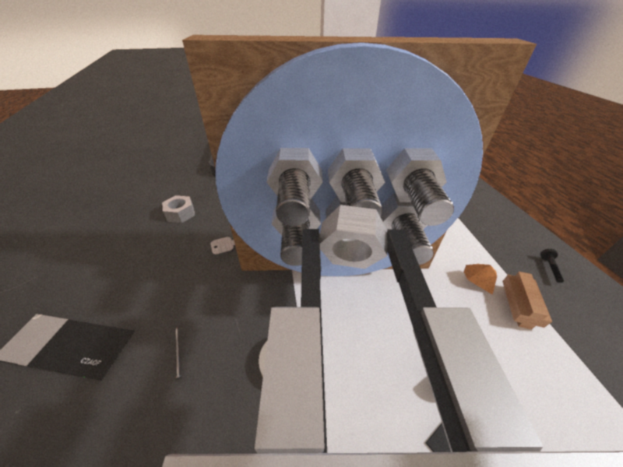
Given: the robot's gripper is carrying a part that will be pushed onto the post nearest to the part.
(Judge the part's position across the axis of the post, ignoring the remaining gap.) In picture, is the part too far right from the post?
No
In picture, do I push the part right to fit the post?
Yes
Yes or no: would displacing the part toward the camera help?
Yes
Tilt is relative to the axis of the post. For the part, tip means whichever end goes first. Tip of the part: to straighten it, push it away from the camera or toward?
Away
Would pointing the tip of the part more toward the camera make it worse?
Yes
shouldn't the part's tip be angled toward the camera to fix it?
no
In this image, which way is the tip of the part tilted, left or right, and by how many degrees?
Right, 13 degrees
